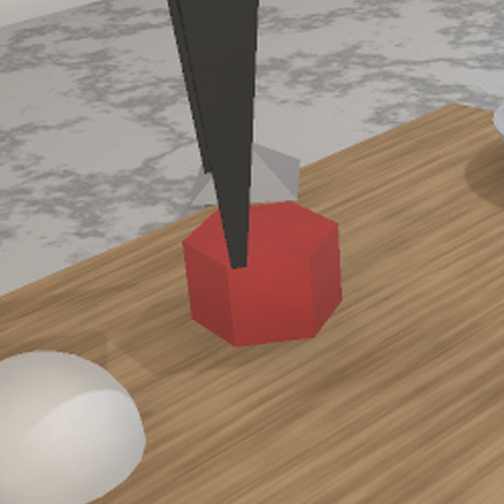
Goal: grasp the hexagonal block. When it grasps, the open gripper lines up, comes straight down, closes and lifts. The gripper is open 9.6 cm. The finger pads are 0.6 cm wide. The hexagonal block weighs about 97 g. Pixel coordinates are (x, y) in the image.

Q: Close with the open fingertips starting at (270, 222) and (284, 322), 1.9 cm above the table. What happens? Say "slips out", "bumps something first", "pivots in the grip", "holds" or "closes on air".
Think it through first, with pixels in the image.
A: Way in: clear.
The fingers overlap it by 1.9 cm from their tips.
Width at the pads: 5.7 cm
Once gripped, the pads press on it head-on.
Weight: about 97 g
Center of mass: (263, 271), 0.6 cm horizontally from the middle of where it's gripped
The pads can hold that.
Answer: holds
